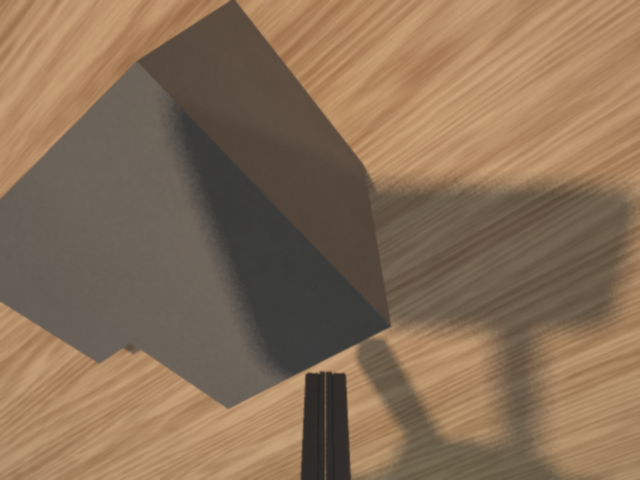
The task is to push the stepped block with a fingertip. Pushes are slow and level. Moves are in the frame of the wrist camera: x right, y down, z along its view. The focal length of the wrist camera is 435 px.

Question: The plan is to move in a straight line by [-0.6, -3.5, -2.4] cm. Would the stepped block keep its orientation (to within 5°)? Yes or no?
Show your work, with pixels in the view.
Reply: The push goes from [325, 386] to [295, 242].
In the view, it goes mostly up.
The center of mass is at [185, 212]. Projected to the push's height, it's at [159, 262].
The push's line passes right of the center of mass.
Pushing up, right of the center of mass, turns it counterclockwise.
Answer: No
